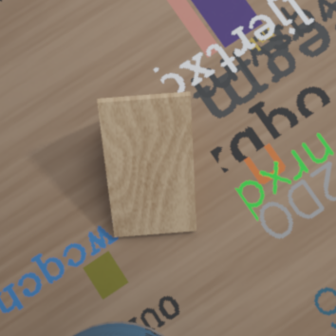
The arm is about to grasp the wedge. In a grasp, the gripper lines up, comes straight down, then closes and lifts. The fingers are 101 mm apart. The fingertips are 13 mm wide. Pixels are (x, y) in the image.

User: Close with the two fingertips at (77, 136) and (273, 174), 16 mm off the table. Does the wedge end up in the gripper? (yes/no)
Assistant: yes
